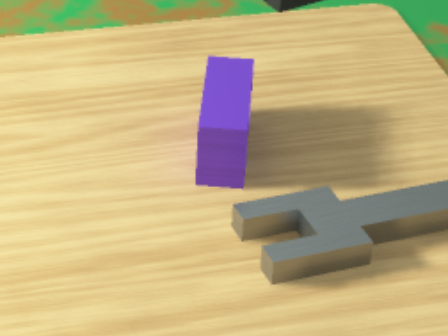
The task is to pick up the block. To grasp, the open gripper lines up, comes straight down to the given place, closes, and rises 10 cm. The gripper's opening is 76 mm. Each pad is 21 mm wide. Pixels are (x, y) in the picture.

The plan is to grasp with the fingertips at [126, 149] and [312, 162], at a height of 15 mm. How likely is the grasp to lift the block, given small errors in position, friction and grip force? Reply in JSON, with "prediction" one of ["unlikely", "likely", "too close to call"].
{"prediction": "likely"}
